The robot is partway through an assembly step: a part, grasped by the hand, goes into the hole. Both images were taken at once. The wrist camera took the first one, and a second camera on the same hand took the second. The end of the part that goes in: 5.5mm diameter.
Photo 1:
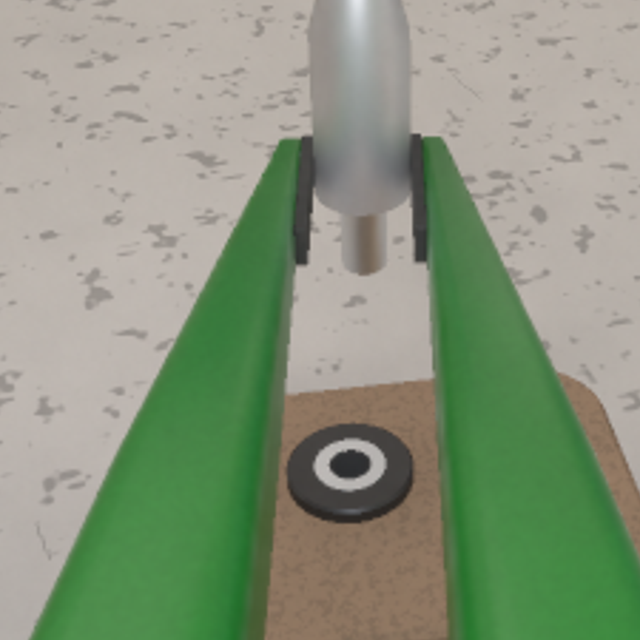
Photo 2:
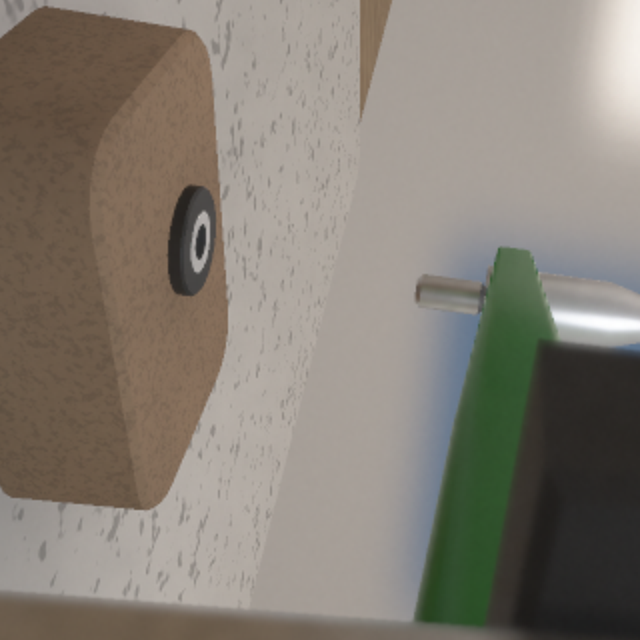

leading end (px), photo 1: (364, 266)
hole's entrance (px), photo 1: (350, 464)
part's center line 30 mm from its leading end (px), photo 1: (359, 41)
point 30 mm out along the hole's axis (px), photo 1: (343, 286)
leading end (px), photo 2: (416, 290)
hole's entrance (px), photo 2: (200, 242)
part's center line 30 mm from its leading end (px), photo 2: (598, 314)
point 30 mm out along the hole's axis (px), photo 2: (393, 268)
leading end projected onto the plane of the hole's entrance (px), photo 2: (198, 261)
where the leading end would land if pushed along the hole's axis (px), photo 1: (370, 471)
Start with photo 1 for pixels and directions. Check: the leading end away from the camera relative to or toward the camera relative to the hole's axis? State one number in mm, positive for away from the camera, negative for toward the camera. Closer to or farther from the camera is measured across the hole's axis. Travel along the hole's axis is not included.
-1.5
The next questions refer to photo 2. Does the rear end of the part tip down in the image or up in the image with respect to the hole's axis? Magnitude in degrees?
0.0 degrees
